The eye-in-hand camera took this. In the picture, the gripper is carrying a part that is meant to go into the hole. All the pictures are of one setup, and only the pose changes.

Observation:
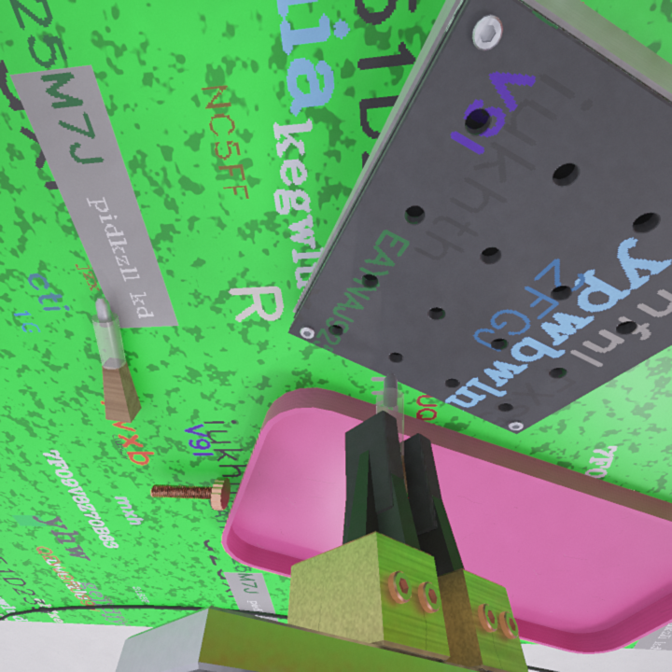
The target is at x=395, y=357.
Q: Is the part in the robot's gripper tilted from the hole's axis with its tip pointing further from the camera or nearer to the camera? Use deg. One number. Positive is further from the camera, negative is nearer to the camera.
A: -3
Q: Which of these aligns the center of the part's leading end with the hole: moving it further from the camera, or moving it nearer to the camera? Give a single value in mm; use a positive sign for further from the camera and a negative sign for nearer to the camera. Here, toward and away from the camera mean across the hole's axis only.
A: -0.9
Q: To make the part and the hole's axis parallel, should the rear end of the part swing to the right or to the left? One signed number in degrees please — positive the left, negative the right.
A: 4
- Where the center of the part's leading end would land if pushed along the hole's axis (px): x=392, y=359
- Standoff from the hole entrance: 6.7 mm

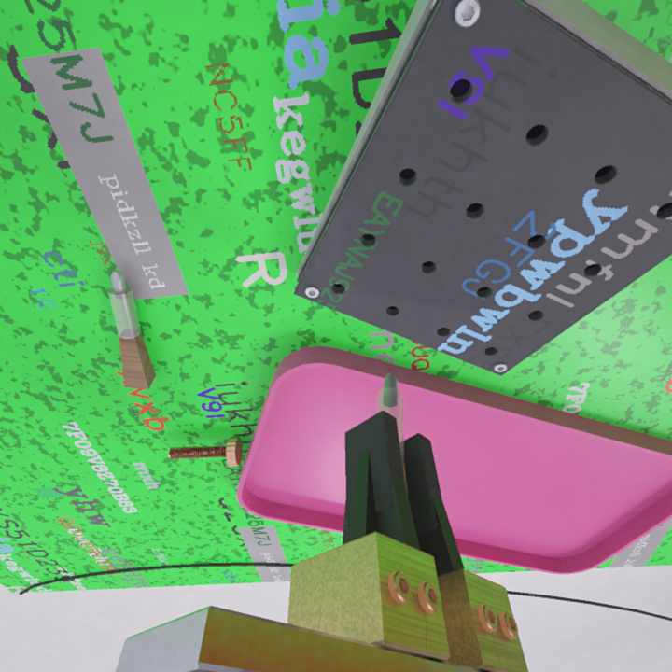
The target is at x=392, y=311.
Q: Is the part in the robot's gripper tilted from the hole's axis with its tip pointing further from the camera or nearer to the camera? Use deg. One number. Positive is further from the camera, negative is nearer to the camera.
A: 0
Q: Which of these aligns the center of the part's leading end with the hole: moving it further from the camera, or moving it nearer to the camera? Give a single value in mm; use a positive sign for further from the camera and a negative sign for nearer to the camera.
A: 0.0
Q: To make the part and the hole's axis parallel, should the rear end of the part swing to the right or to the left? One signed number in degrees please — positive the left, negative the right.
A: 0
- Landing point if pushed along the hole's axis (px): x=392, y=311
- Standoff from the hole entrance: 28.8 mm

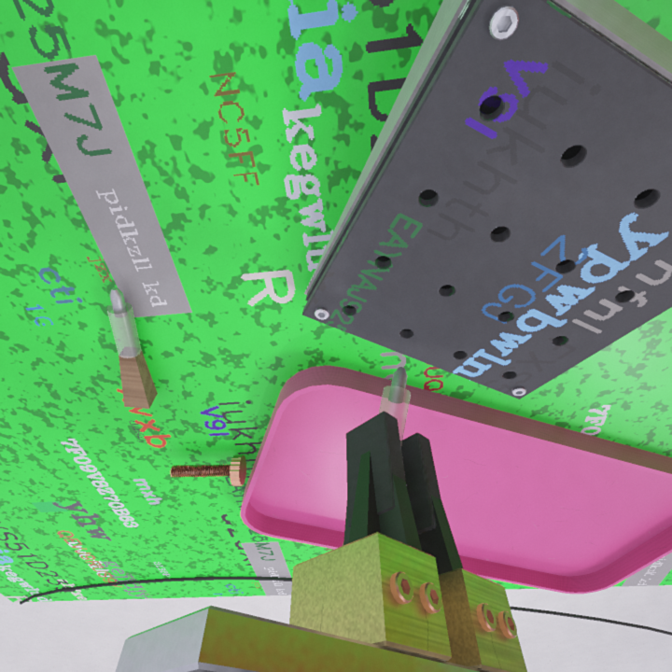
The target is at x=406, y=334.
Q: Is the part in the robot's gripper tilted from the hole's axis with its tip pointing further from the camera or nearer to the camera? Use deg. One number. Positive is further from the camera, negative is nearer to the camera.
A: -11
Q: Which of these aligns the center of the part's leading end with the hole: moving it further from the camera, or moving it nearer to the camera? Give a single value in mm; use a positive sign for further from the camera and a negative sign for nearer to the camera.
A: 4.5
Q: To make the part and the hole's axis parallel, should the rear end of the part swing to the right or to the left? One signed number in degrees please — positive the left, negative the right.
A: -9
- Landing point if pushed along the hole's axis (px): x=402, y=325
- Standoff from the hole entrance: 18.3 mm

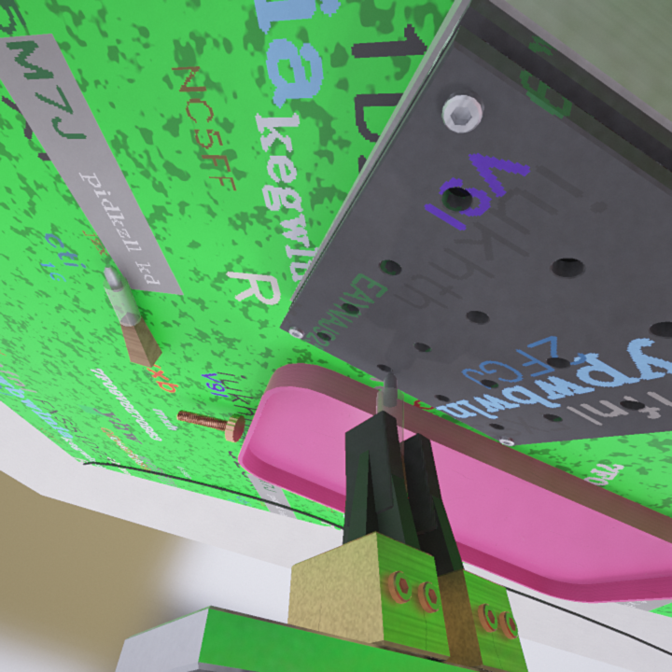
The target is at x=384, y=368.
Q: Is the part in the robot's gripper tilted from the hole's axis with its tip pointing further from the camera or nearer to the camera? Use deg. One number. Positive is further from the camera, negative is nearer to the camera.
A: 15
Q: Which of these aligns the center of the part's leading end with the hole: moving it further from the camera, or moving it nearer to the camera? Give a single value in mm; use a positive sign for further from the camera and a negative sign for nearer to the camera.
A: -1.8
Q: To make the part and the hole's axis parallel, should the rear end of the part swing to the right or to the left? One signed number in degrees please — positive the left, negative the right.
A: 14
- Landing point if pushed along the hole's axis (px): x=391, y=373
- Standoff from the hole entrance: 0.5 mm

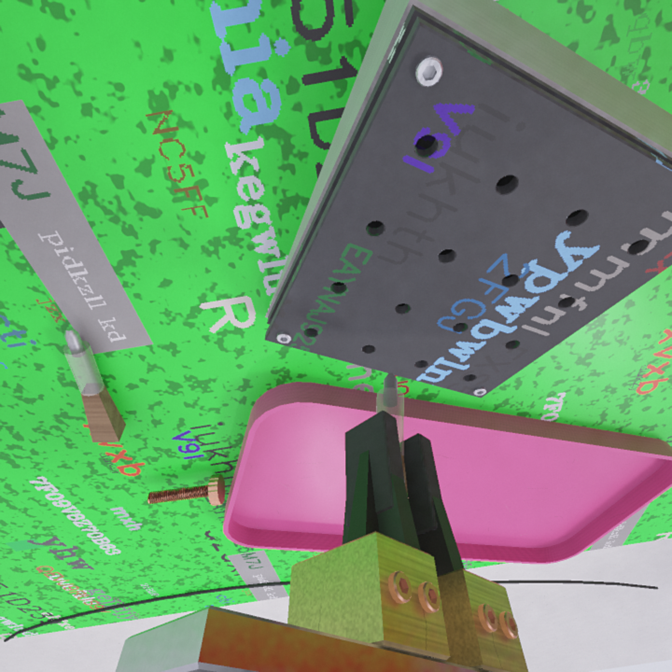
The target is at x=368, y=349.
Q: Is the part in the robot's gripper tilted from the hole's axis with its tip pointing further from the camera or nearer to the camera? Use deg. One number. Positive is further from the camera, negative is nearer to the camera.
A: 3
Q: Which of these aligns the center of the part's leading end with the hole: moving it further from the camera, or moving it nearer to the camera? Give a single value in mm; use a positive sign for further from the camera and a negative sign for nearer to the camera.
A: 5.3
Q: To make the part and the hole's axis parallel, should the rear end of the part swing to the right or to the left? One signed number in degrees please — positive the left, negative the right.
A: -5
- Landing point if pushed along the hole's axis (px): x=387, y=338
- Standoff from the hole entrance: 14.7 mm

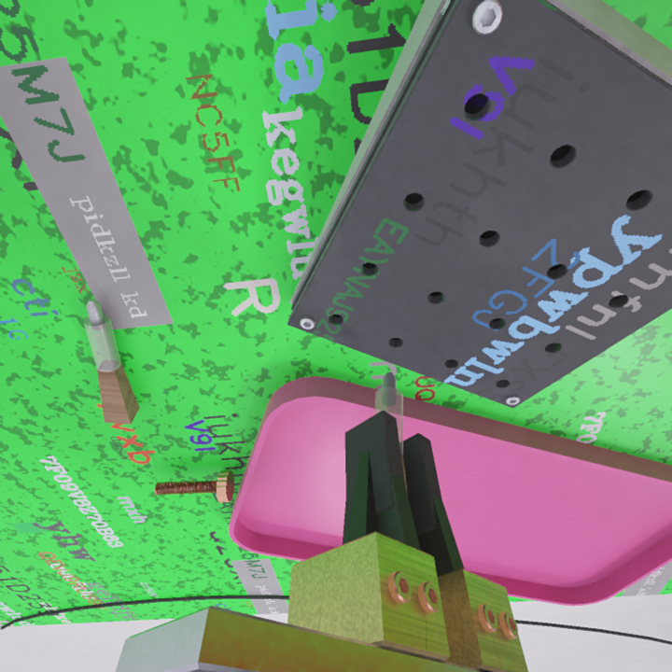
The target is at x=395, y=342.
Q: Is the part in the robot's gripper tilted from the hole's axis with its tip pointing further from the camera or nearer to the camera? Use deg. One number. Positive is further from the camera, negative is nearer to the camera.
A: -1
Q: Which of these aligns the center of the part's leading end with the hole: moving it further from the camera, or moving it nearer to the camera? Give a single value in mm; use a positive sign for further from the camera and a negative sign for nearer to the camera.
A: -1.9
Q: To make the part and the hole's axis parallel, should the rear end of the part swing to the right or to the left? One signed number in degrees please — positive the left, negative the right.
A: 0
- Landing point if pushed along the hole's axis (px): x=389, y=346
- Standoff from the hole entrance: 11.5 mm

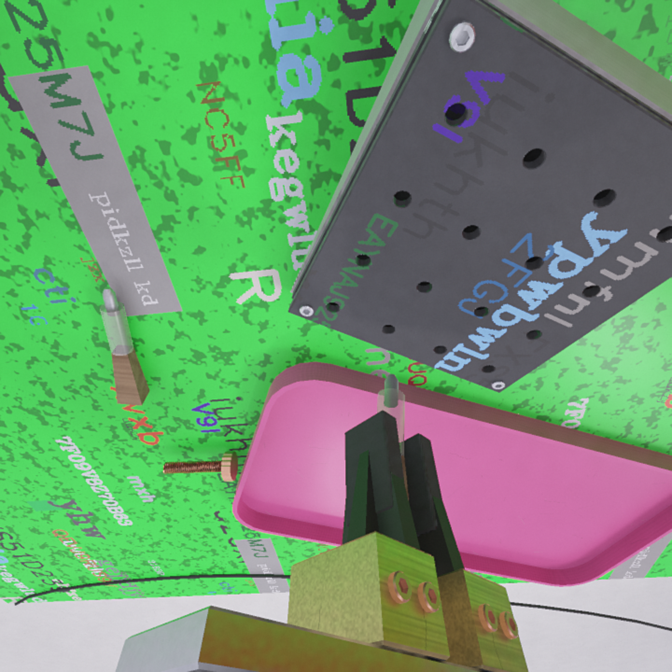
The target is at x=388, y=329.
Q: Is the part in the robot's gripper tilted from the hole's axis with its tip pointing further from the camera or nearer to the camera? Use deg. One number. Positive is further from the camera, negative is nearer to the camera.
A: 1
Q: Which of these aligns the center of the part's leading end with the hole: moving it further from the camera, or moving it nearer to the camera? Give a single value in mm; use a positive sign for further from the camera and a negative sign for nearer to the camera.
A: 2.0
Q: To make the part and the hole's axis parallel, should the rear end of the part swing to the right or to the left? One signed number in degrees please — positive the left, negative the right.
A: 0
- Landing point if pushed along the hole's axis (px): x=393, y=325
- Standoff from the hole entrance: 21.9 mm

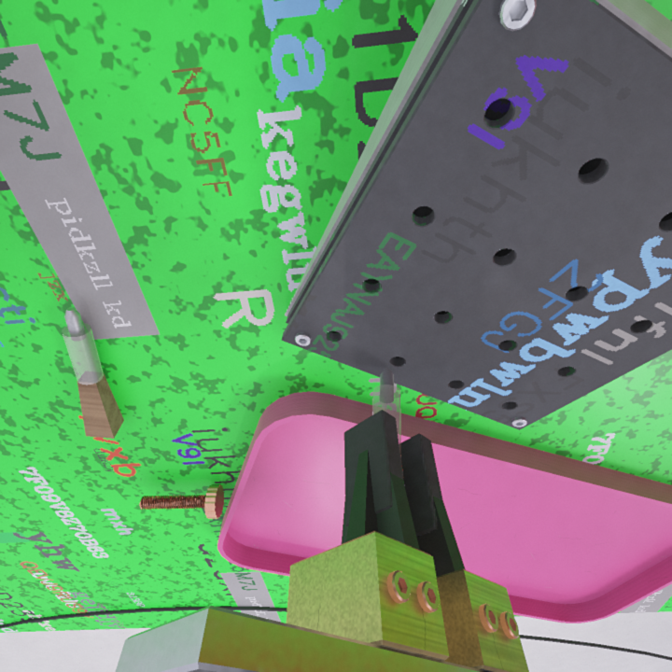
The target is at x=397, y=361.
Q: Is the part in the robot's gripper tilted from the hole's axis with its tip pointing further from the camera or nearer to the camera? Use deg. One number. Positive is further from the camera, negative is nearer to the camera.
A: -5
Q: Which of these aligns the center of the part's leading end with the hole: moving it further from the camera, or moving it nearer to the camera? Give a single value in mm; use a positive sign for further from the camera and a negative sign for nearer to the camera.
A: -2.6
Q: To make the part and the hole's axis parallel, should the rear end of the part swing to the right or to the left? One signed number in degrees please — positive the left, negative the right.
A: 1
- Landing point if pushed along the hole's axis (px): x=387, y=366
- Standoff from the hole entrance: 1.1 mm
